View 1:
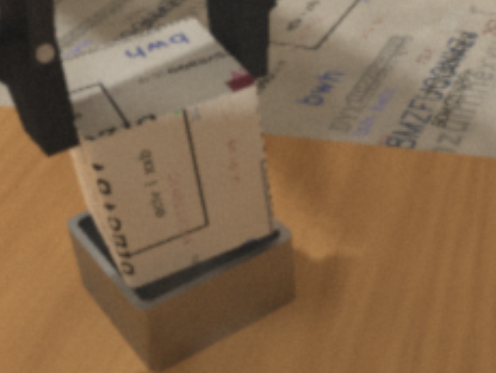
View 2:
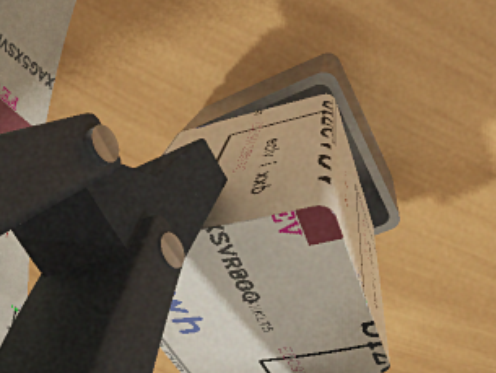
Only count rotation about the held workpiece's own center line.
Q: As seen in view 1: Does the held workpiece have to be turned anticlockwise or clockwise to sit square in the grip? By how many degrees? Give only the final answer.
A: anticlockwise, 8.9°
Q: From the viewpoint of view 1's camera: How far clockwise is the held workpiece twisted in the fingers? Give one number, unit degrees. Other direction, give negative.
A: 8.9
